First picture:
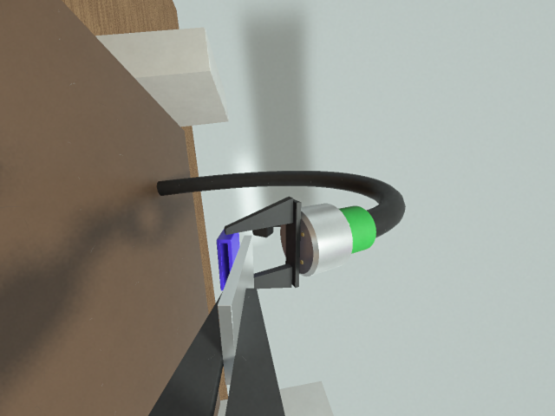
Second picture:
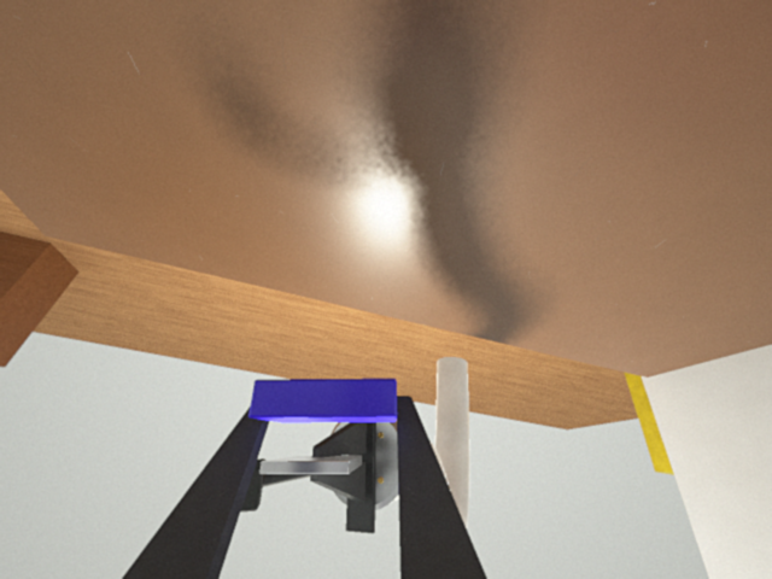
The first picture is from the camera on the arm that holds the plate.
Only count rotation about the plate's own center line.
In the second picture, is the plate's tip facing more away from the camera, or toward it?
toward
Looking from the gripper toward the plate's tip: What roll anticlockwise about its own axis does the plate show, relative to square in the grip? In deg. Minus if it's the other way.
0
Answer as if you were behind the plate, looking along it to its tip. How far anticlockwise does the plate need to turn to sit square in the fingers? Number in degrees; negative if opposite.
0
